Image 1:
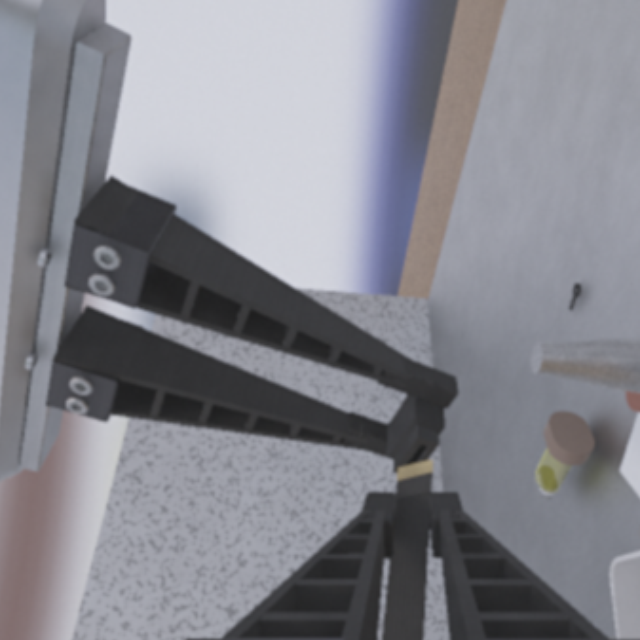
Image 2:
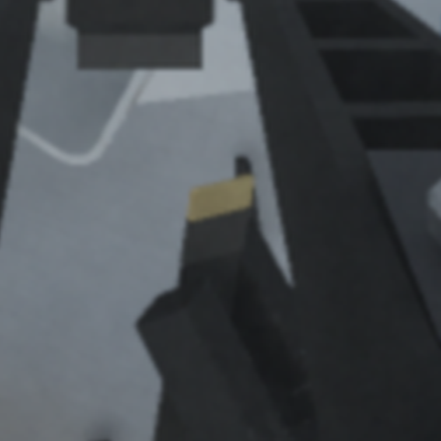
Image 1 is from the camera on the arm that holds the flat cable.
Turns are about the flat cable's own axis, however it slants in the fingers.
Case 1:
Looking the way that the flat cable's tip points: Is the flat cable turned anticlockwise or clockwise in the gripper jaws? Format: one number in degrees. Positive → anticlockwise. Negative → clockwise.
27
